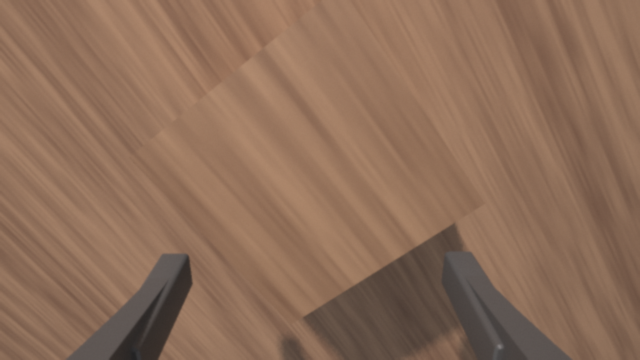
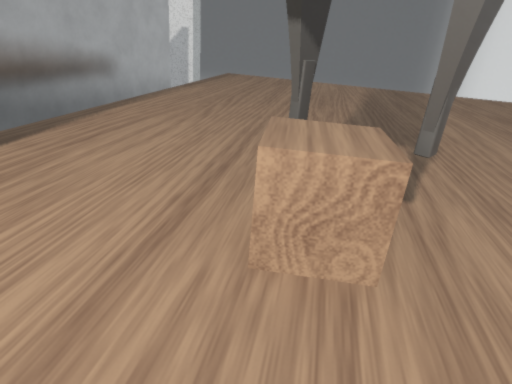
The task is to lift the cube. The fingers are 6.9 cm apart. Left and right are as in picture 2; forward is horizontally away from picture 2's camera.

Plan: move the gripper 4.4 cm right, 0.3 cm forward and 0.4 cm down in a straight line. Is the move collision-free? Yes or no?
Yes
